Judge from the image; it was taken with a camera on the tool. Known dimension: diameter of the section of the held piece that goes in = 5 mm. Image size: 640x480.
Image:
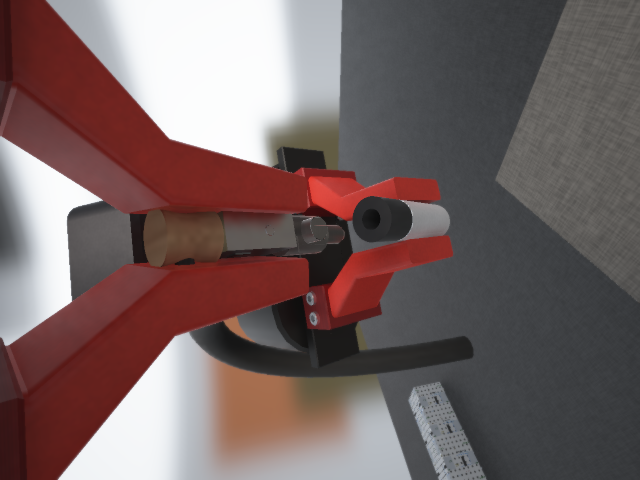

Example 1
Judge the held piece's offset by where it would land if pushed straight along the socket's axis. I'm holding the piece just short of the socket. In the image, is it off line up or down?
down

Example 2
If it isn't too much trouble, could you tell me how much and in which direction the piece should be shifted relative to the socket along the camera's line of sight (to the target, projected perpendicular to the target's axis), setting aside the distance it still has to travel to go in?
7.7 mm toward the camera

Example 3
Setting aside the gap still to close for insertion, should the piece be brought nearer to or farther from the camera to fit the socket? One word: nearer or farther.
nearer
